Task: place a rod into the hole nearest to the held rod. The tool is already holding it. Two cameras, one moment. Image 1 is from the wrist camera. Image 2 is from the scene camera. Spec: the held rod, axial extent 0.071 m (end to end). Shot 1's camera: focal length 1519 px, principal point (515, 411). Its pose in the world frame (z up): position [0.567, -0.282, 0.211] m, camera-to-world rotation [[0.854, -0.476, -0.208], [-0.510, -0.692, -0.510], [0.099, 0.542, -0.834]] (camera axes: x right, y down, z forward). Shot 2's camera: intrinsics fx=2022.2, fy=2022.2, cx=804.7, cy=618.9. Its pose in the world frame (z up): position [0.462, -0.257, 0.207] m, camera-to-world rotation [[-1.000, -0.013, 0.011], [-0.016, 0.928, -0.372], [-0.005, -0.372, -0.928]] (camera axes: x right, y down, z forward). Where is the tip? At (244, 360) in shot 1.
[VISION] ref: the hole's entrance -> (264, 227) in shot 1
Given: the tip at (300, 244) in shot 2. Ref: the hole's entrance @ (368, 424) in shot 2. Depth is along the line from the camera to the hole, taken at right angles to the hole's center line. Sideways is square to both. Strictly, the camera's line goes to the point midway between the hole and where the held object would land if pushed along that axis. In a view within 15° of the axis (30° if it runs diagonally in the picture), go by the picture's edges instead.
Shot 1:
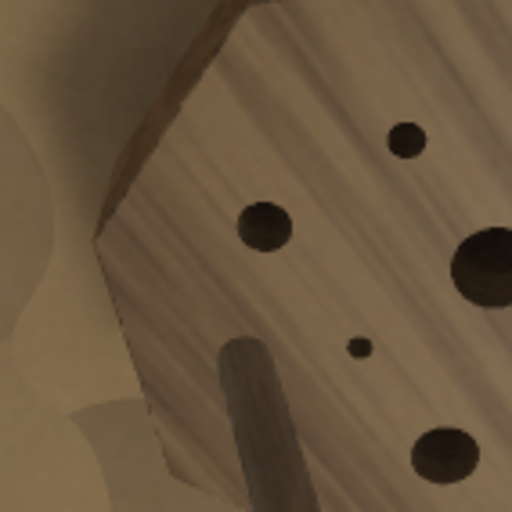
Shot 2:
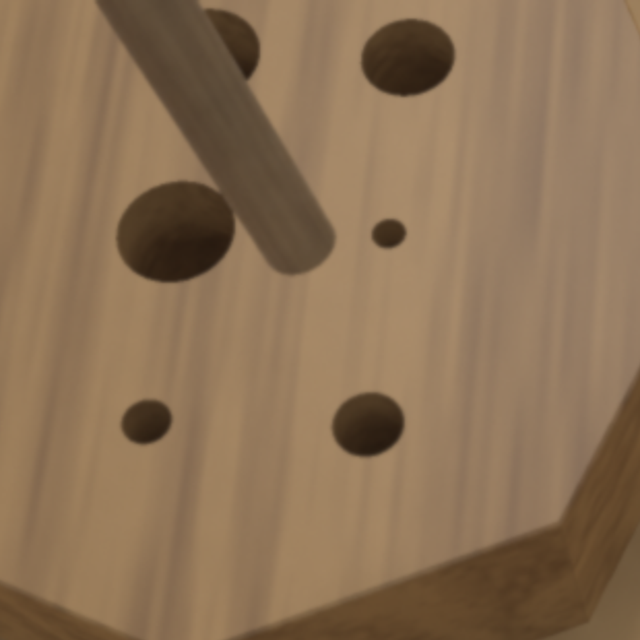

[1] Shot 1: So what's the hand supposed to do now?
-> Swing the rod's rear end 11 deg left and 2 deg away from the camera, pivoting on its tip. Move the rod 1.0 mm right and 0.6 mm towards the camera. Then push it straight in.
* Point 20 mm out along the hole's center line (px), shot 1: (258, 299)
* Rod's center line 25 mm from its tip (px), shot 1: (278, 482)
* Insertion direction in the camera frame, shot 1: [-0.10, -0.54, 0.83]
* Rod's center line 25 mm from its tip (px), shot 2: (170, 37)
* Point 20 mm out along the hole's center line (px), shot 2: (323, 323)
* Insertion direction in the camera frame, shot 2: [0.01, 0.37, 0.93]
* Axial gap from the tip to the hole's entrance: 33.6 mm
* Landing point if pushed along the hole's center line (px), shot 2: (379, 426)
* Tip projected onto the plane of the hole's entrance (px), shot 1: (256, 230)
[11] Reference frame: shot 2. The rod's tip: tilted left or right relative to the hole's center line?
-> Right
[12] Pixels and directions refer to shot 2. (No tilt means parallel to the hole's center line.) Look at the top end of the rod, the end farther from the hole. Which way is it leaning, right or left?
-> Left
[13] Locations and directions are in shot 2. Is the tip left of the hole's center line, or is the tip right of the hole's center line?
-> Right
